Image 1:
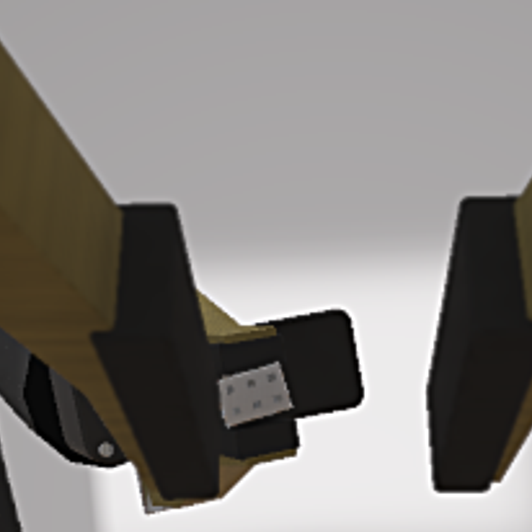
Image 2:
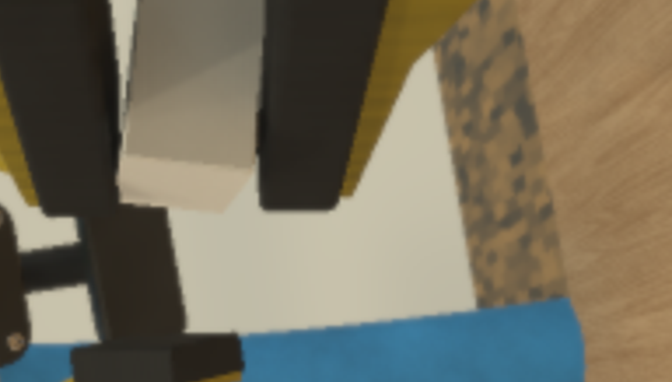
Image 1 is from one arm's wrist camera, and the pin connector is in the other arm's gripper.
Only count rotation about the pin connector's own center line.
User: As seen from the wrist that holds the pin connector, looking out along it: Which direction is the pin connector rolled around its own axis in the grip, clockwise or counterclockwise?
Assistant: clockwise
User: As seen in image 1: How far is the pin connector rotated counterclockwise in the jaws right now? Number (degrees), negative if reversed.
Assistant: 7.0
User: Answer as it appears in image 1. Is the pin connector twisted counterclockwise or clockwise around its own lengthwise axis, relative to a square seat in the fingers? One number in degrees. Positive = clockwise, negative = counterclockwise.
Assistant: -7.0
